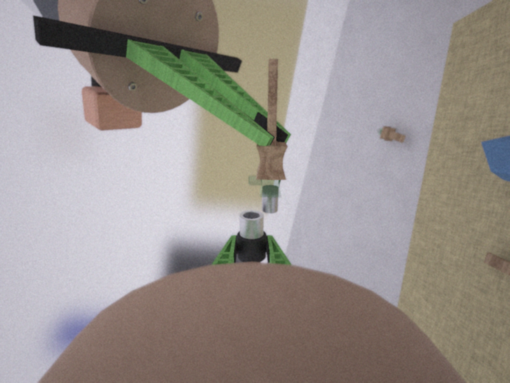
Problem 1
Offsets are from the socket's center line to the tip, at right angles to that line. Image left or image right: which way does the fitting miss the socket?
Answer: Image right

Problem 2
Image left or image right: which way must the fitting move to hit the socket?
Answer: Image left

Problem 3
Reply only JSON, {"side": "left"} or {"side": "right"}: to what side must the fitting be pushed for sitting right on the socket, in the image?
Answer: {"side": "left"}
